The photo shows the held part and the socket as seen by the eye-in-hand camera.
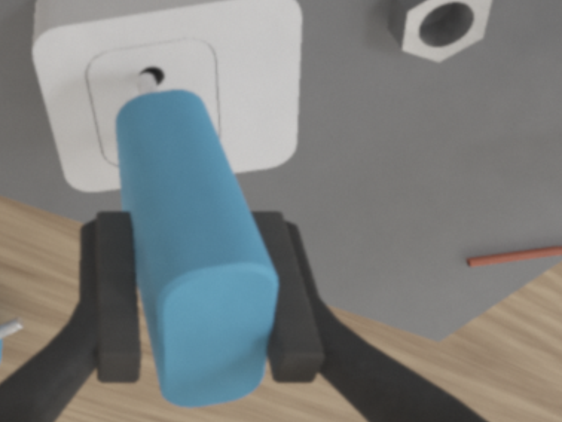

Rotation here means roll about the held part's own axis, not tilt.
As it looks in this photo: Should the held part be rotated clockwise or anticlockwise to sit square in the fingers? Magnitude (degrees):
clockwise, 5.1°
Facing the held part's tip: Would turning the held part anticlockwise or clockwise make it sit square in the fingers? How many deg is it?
anticlockwise, 5.1°
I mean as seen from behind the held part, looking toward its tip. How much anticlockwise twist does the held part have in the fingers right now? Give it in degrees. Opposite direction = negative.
5.1
